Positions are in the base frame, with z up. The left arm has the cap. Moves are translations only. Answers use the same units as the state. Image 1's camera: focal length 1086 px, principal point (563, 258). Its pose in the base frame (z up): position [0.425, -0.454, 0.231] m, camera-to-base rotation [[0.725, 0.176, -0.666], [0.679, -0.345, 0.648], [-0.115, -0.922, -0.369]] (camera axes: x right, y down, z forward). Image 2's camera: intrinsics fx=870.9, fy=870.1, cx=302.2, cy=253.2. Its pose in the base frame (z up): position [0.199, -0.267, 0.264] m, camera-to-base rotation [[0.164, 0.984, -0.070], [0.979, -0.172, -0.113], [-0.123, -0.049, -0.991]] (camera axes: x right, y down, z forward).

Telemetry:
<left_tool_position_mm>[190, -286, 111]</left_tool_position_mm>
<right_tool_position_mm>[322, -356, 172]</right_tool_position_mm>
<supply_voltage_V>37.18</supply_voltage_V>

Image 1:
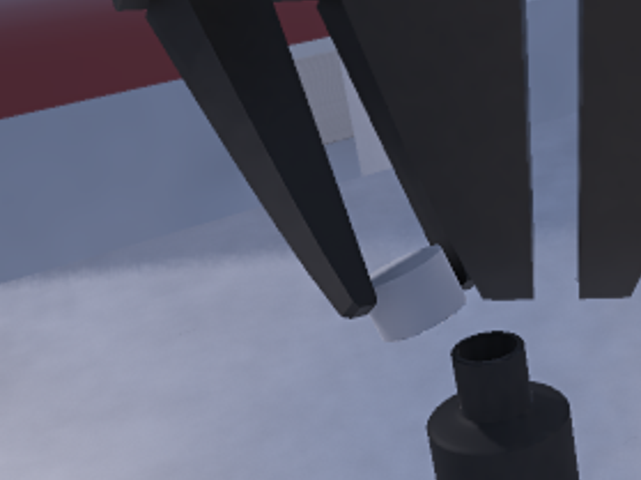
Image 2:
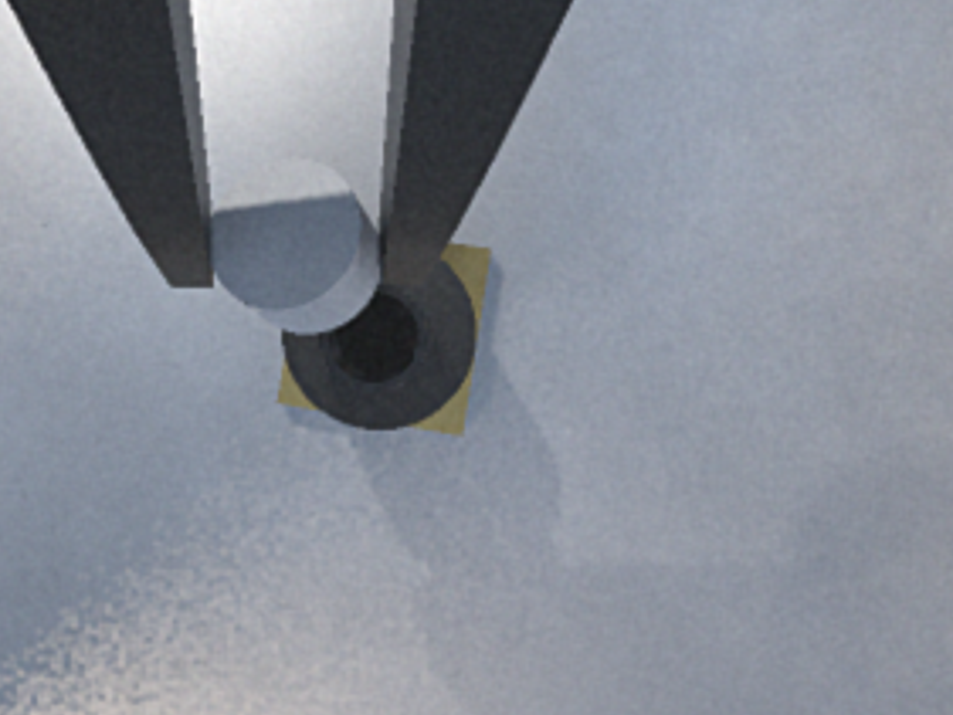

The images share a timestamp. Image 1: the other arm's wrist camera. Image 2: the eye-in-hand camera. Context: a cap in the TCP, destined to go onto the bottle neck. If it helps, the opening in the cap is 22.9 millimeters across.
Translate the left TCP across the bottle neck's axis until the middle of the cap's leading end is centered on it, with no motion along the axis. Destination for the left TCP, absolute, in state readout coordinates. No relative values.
[206, -277, 111]
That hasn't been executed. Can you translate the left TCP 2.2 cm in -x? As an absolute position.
[168, -286, 111]
